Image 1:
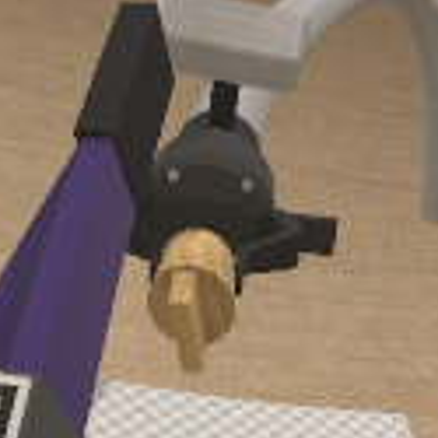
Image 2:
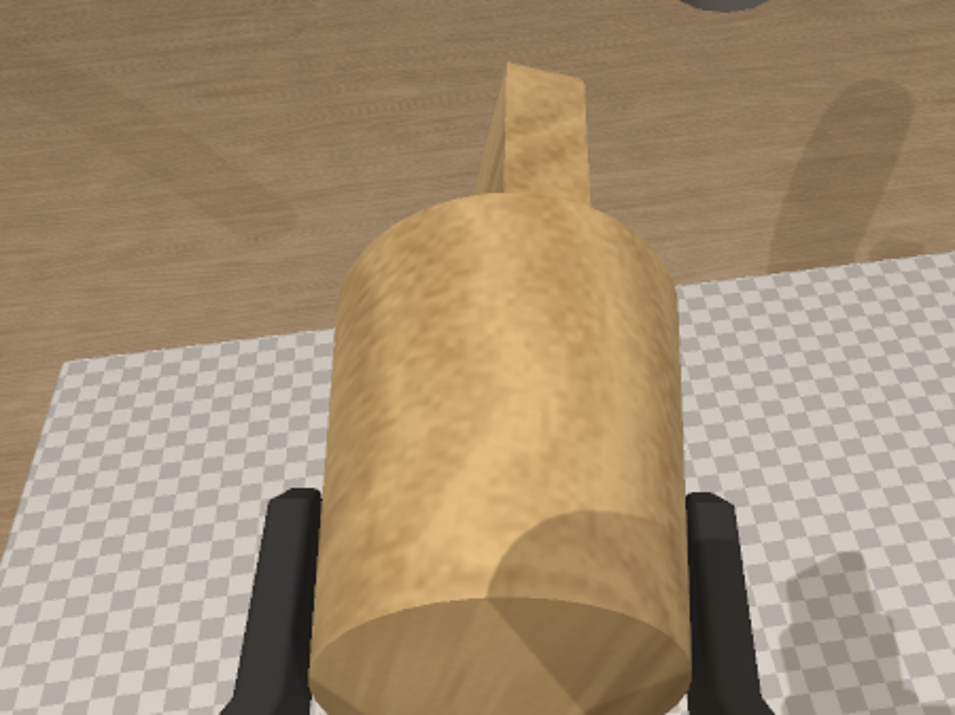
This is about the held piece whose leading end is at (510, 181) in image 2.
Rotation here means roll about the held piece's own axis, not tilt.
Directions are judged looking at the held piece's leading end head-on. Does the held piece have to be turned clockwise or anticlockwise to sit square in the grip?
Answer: Clockwise

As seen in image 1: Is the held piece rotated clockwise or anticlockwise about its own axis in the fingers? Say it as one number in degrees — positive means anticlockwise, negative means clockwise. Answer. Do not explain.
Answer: 12

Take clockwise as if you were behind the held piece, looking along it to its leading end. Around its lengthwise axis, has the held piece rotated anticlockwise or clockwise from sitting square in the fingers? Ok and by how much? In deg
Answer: 12 deg clockwise

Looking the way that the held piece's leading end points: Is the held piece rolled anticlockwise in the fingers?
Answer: No
